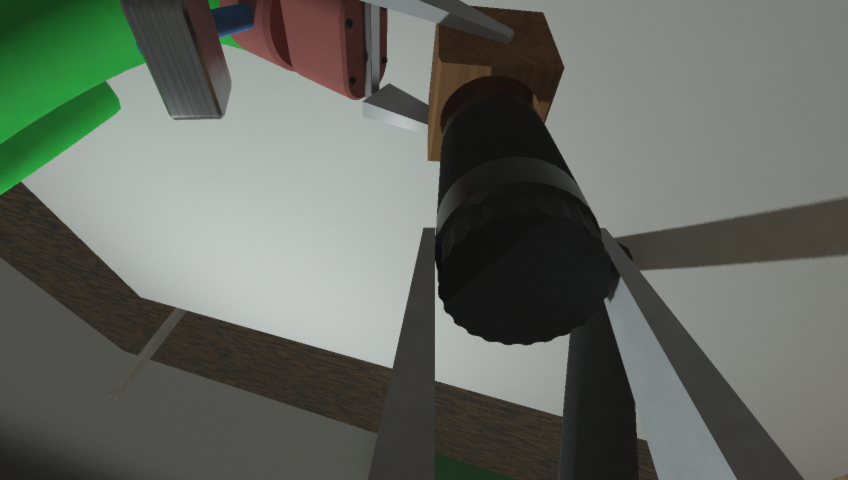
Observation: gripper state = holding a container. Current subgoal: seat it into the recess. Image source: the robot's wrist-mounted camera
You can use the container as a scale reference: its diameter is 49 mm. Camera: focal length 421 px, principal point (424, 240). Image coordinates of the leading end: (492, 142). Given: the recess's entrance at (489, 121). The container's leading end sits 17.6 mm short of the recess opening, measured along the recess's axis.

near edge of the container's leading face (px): (485, 96)
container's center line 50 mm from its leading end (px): (502, 190)
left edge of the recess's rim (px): (441, 130)
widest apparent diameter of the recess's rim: 101 px
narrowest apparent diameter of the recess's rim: 83 px
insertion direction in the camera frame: [0.02, -0.77, 0.64]
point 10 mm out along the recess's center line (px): (491, 133)
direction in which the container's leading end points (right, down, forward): [0.06, -0.56, 0.83]
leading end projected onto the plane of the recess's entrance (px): (489, 121)
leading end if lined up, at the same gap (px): (492, 143)

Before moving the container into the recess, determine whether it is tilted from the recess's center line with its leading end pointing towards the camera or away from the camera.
away

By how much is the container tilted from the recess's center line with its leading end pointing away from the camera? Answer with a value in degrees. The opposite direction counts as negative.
+17
